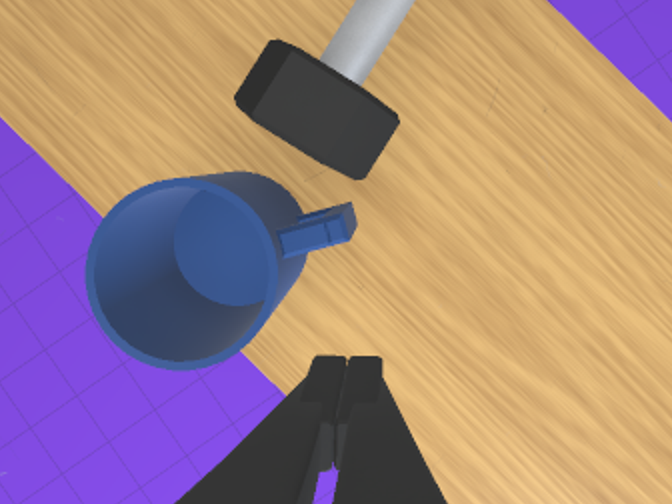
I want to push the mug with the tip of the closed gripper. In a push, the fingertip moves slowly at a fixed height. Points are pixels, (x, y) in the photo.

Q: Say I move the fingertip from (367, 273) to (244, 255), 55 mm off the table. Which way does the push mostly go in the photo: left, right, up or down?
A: left

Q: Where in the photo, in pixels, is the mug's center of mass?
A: (231, 249)

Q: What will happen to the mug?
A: It slides along with almost no turn.
